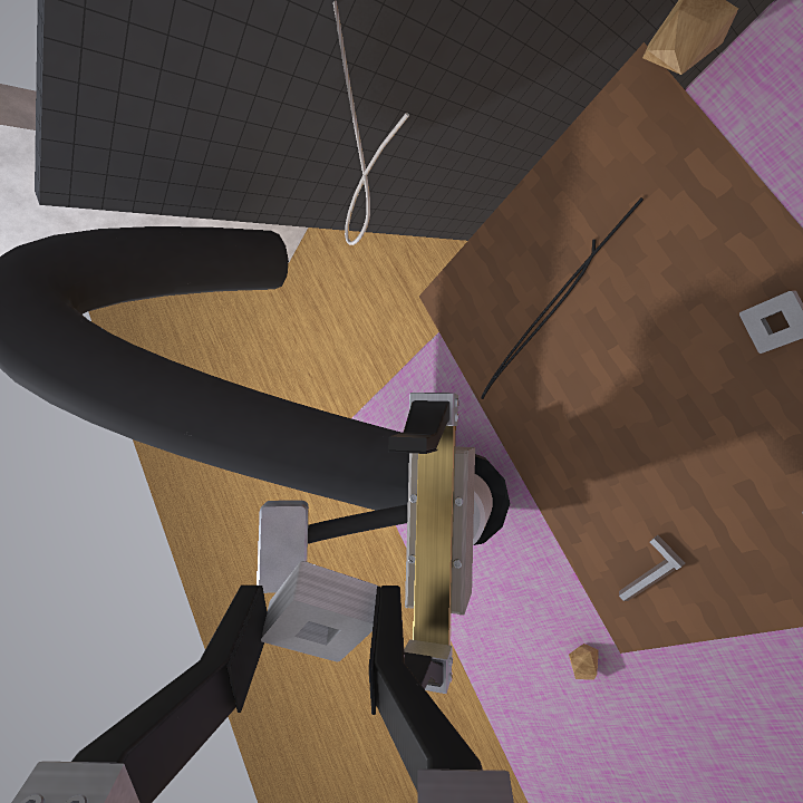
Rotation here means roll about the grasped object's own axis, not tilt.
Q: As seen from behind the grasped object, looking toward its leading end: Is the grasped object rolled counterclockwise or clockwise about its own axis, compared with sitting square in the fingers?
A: clockwise
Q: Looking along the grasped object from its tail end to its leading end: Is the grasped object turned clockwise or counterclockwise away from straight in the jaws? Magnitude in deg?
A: clockwise, 32 deg
